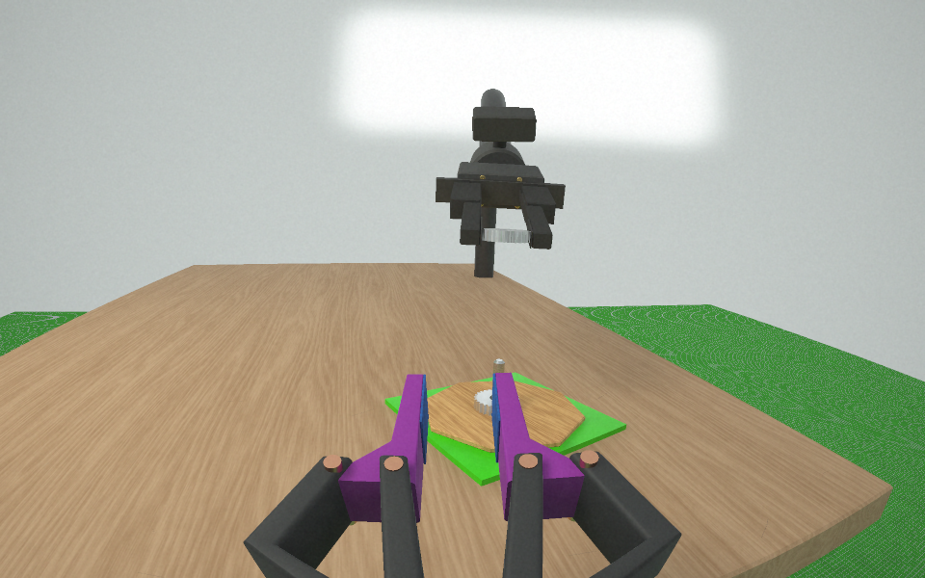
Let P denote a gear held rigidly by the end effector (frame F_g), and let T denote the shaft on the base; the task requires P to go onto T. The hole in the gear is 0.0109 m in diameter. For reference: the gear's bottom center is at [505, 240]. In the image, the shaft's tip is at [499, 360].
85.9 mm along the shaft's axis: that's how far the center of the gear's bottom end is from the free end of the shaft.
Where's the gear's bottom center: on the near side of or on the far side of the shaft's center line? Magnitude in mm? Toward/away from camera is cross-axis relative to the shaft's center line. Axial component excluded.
Hard to tell from this view: somewhere between 4.0 mm to the near side and 7.0 mm to the far side. I'd look again from closer, or from another side.
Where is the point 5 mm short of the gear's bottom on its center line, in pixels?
[506, 233]
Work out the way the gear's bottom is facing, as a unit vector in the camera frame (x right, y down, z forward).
[-0.04, 0.98, 0.20]
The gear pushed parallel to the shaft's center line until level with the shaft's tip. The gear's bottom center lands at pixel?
[499, 359]
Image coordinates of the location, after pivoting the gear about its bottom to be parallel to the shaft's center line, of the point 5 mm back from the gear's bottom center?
[506, 233]
